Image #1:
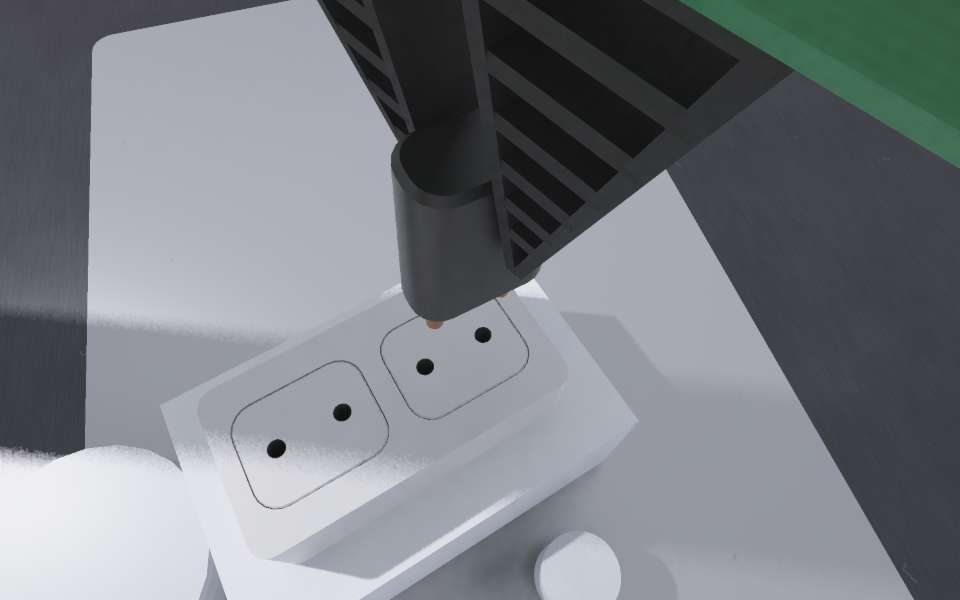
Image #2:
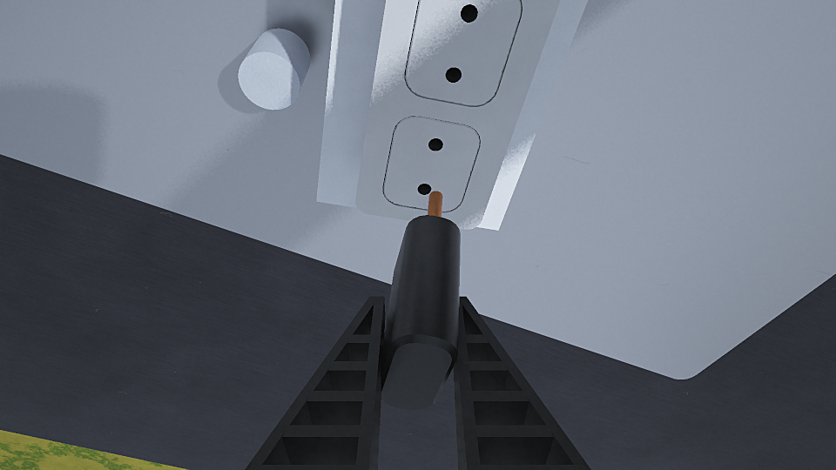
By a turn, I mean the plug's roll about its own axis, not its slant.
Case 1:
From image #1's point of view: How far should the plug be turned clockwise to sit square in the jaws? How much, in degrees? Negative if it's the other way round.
-13
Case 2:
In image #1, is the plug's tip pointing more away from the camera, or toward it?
away
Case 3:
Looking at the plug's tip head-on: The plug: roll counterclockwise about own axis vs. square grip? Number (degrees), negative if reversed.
13
